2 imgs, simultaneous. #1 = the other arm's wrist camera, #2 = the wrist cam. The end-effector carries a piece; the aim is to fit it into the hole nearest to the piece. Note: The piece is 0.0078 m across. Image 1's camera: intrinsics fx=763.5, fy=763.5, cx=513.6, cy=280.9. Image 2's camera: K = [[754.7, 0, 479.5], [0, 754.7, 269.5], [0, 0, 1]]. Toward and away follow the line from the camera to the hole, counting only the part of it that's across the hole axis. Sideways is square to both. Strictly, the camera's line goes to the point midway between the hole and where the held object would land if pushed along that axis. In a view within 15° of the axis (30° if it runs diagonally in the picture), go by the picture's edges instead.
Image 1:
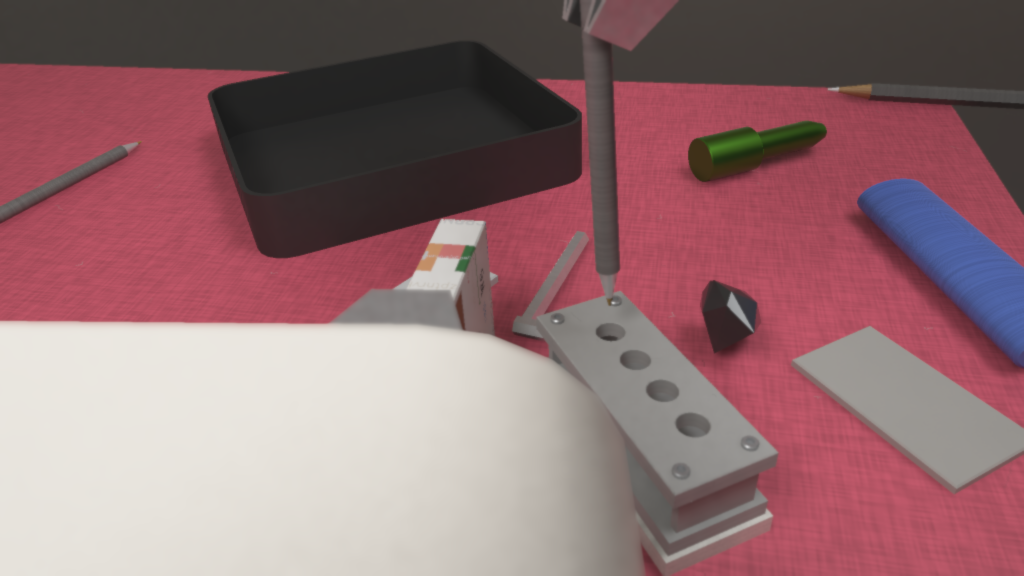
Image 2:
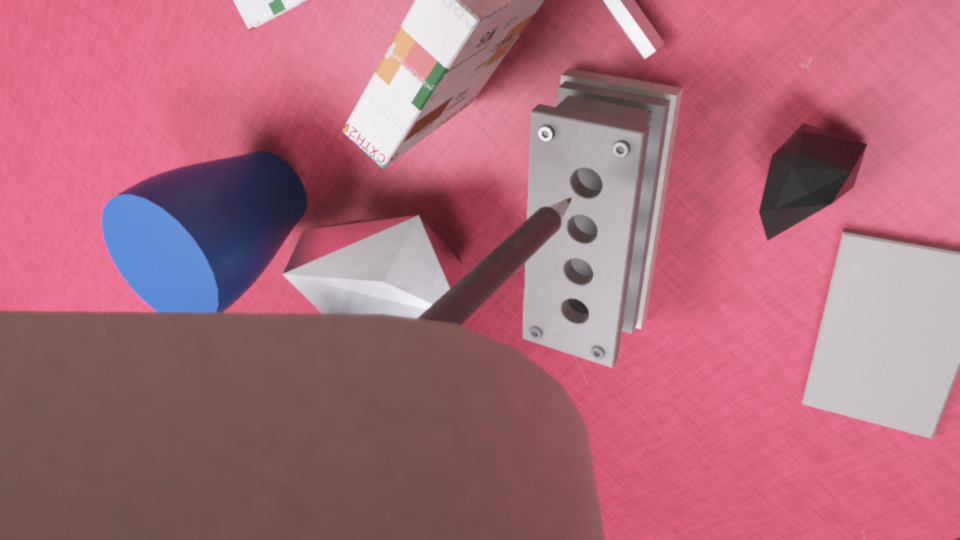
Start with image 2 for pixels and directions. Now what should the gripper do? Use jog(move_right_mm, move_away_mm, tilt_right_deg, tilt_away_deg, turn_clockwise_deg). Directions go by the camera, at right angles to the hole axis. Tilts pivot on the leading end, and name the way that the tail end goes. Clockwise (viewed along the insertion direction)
jog(0.6, -0.1, 4, 1, 0)

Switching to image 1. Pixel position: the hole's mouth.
(610, 331)

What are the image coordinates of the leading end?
(609, 305)

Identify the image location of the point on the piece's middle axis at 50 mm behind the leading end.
(603, 166)

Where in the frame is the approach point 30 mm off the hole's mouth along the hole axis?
(613, 256)

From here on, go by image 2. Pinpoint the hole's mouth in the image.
(586, 183)

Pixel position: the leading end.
(570, 198)

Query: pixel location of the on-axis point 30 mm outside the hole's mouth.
(545, 231)

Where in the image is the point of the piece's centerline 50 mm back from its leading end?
(482, 282)

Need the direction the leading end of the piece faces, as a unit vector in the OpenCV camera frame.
[0.50, -0.46, 0.73]

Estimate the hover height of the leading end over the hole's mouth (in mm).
10.9 mm

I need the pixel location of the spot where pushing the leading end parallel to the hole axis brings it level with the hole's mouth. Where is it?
(584, 182)

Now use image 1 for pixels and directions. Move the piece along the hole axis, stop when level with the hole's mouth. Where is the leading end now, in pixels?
(608, 331)
